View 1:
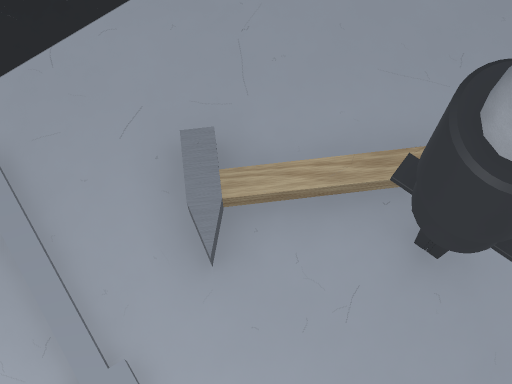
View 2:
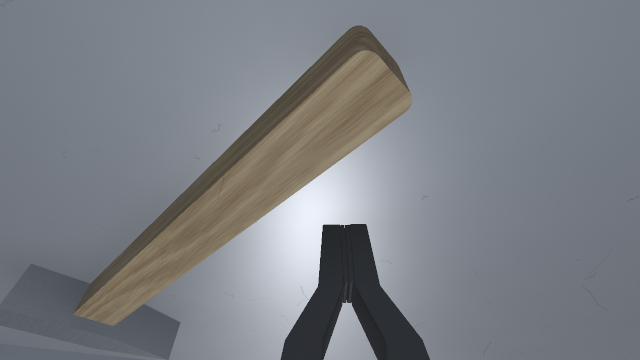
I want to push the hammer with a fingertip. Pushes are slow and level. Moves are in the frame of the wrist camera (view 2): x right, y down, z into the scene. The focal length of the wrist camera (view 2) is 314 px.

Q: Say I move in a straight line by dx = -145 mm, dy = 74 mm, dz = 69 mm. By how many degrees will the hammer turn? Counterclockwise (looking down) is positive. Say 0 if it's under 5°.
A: -39
